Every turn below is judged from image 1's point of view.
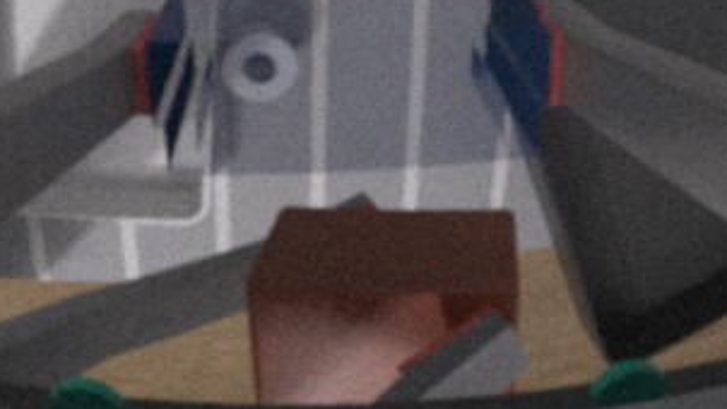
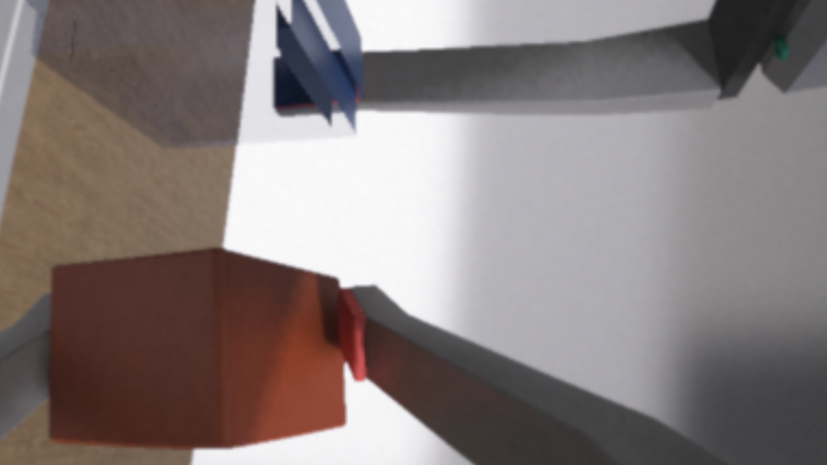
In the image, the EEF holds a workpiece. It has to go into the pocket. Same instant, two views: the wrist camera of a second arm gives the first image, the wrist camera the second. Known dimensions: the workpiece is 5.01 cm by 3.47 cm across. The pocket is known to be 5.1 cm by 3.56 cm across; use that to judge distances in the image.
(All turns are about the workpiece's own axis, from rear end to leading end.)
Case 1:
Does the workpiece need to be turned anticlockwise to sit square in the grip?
yes
